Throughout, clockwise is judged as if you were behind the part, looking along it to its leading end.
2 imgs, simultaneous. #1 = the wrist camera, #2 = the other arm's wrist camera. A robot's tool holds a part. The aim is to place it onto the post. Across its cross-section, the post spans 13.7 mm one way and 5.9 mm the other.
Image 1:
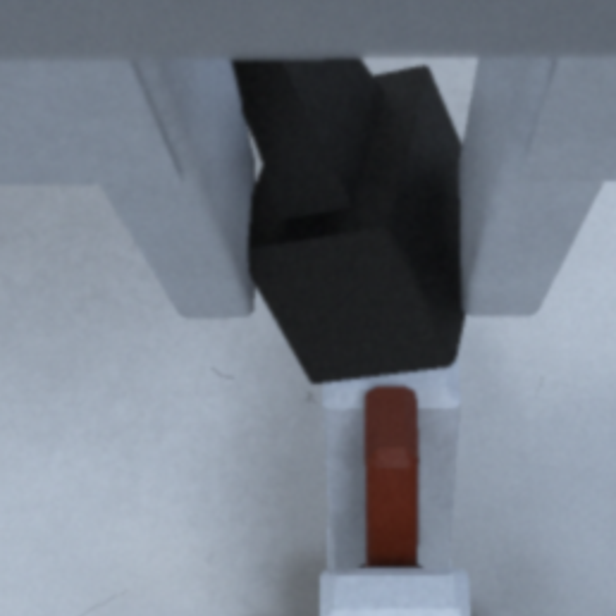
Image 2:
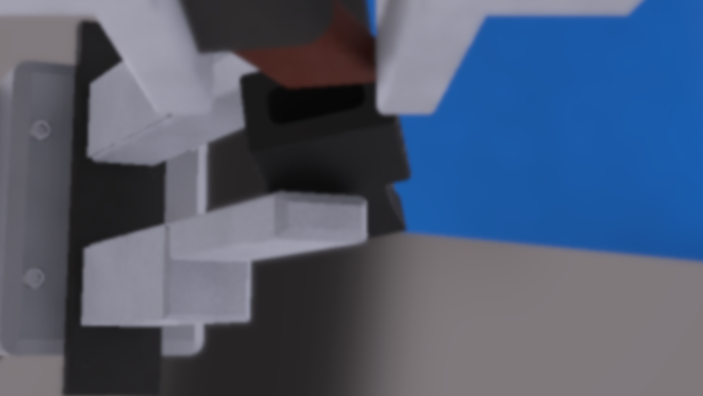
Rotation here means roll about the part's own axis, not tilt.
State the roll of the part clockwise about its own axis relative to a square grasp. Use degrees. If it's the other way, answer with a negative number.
12
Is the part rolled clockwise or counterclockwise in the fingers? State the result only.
Clockwise
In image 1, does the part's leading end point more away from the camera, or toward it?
Away
